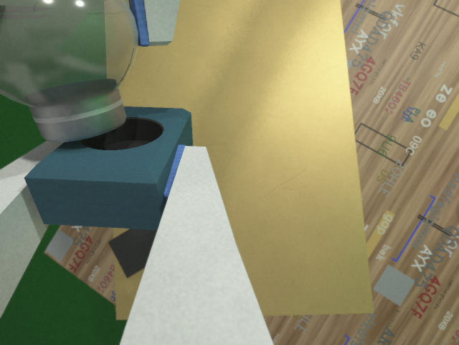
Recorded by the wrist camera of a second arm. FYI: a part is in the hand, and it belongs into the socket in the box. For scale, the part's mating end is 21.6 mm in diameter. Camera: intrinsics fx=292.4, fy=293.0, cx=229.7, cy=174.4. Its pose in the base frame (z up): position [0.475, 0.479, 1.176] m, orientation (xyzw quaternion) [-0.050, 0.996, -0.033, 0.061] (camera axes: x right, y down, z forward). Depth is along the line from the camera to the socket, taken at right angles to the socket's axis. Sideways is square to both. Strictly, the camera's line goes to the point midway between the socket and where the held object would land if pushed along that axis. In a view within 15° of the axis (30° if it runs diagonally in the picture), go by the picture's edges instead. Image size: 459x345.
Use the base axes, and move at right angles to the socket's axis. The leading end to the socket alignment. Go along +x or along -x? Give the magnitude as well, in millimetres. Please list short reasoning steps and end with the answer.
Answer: Move right ≈ 8.7 mm, along [-0.83, -0.32, -0.45]
Move to the far side ≈ -2.1 mm, along [0.55, -0.49, -0.68]
x: 8.7 × -0.83 + -2.1 × 0.55 = -8.4 mm
=> -x, 8.4 mm

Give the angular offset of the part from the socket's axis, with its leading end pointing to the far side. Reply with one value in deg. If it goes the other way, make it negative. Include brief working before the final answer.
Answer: Leading end at [87, 128]
20 mm back along its center line: [58, 48]
If it were straight, that would be at [66, 48]
The difference has a component of 1.7 px to the far side
At about 0.68 px/mm, that's 1.7 / 0.68 = 2.5 mm
Its tail end leans asin(2.5 / 20) = 7° that way, so its leading end points to the near side
=> -7

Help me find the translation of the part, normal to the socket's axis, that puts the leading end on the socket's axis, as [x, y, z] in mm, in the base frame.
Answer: [-8.4, -1.8, -2.5]

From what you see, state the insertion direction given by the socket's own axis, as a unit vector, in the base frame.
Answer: [0.00, 0.81, -0.59]
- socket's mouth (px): [122, 131]
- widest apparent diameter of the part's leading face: 82 px
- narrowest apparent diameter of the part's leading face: 18 px
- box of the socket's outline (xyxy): [80, 117, 162, 149]
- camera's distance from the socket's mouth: 8.8 cm
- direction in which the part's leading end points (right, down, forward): [0.12, 0.88, 0.46]
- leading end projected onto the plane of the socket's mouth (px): [88, 133]
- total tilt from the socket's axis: 9°
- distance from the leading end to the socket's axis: 9.0 mm
